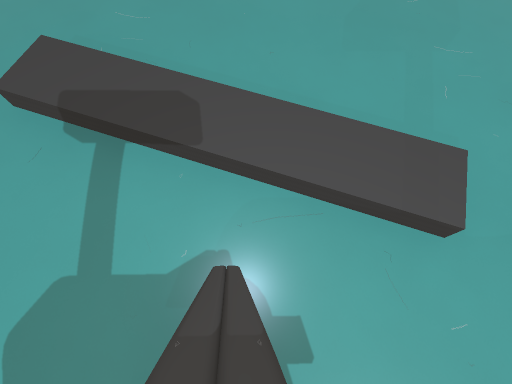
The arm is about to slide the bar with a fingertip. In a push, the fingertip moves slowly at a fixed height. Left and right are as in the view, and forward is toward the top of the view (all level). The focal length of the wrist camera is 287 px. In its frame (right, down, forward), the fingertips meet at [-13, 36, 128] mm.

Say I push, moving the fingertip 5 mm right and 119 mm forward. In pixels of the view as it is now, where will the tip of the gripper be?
[243, 72]

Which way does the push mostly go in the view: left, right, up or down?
up

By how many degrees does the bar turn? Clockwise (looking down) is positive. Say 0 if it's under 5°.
-24
